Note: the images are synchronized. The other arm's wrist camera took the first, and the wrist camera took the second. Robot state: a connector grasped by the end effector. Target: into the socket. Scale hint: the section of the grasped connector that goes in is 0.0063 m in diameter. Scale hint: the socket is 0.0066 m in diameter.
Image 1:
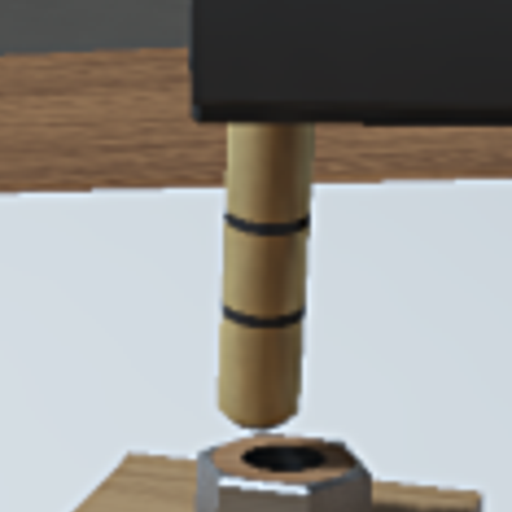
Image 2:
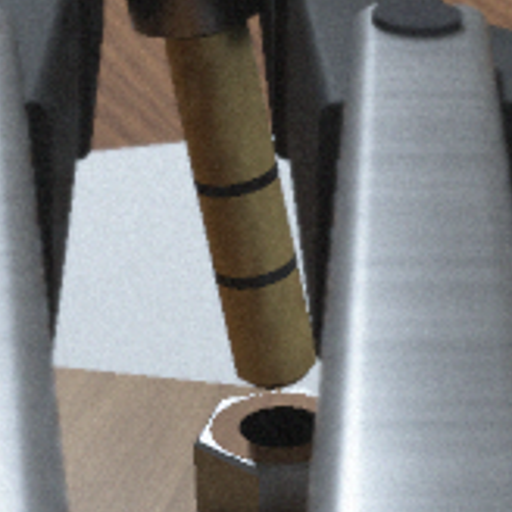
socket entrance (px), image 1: [283, 458]
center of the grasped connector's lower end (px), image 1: [257, 417]
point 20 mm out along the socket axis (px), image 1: [290, 204]
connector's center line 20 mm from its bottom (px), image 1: [269, 174]
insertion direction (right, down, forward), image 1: [-0.02, 0.96, 0.27]
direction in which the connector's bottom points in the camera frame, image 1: [-0.04, 0.91, 0.42]
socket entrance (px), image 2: [281, 427]
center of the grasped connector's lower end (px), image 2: [278, 374]
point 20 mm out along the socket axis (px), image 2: [273, 182]
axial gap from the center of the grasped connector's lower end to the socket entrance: 3.4 mm
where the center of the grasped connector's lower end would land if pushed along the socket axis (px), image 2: [279, 414]
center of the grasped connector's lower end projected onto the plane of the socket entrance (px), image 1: [256, 458]
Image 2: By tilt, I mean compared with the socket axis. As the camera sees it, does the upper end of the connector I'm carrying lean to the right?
No
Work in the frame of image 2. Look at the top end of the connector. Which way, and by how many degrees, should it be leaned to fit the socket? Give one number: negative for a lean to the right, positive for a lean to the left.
-9°
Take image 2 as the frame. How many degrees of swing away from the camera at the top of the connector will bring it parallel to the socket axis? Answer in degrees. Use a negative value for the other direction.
1
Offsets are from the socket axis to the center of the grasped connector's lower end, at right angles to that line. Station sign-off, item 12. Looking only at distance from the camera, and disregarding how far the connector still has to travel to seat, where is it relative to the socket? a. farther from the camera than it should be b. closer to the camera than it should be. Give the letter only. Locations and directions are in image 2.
a
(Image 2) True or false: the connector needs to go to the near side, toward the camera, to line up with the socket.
True
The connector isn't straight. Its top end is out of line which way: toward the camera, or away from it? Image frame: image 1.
toward
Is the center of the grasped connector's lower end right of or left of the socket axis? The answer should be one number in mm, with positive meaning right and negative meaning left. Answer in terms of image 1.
-2.1
